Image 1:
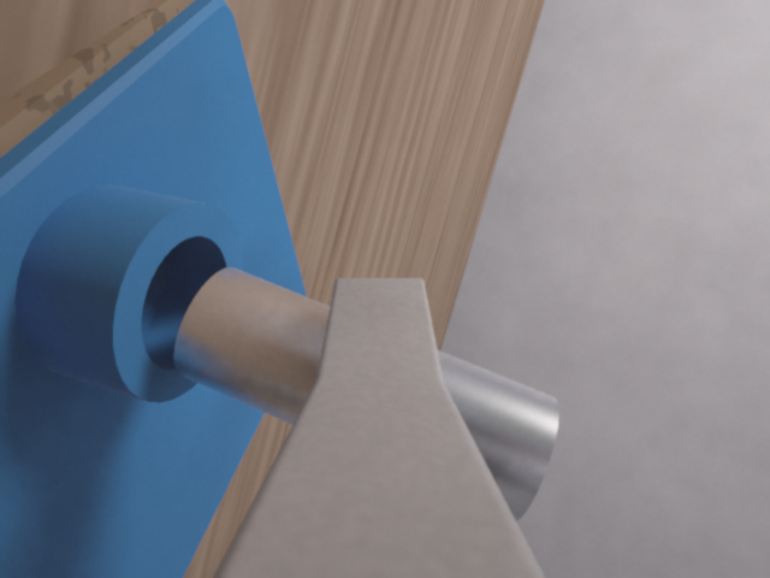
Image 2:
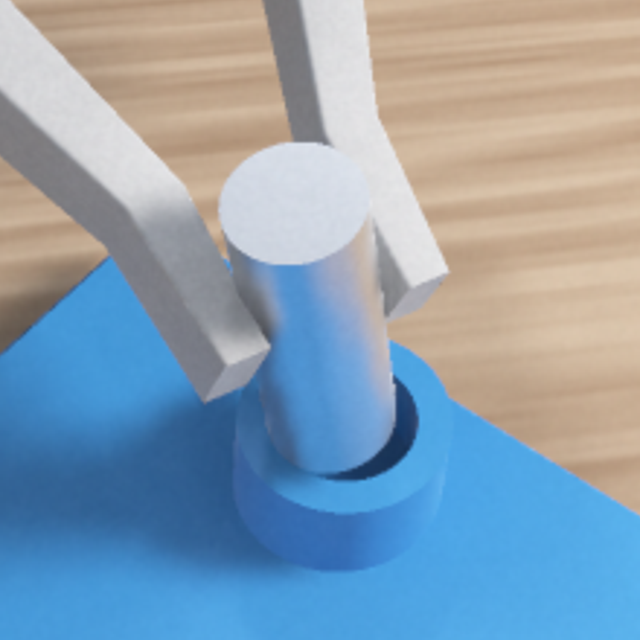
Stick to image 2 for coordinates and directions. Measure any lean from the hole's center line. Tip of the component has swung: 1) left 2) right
2
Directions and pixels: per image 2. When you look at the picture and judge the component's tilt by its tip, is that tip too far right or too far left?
The tip is too far right.
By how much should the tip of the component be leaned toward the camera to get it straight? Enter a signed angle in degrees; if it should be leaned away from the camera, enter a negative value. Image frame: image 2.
6.0°
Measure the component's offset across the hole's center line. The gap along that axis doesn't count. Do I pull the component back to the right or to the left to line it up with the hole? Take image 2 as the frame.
right
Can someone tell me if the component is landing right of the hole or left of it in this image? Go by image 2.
It's landing left of it.
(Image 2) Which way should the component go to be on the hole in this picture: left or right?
right
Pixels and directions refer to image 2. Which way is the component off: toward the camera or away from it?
Toward the camera, 2 mm.
